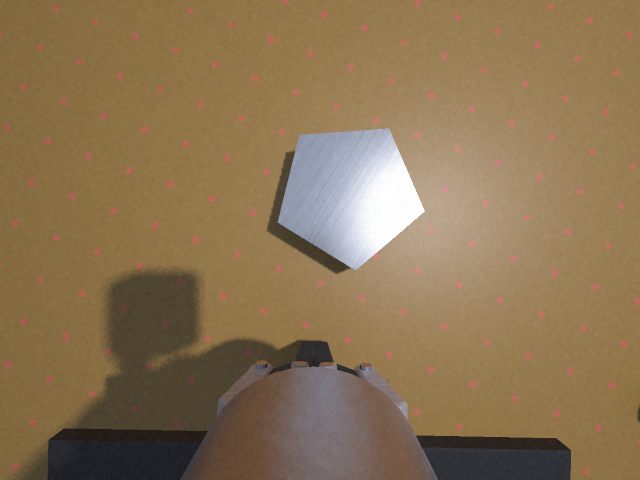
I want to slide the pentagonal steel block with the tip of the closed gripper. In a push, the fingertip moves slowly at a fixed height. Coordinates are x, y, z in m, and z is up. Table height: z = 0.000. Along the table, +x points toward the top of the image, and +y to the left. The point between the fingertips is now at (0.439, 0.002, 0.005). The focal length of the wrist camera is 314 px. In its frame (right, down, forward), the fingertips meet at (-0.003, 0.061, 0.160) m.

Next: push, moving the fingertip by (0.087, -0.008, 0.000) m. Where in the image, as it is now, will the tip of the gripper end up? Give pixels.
(329, 189)

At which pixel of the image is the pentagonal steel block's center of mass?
(347, 196)

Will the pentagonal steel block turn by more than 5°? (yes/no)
yes
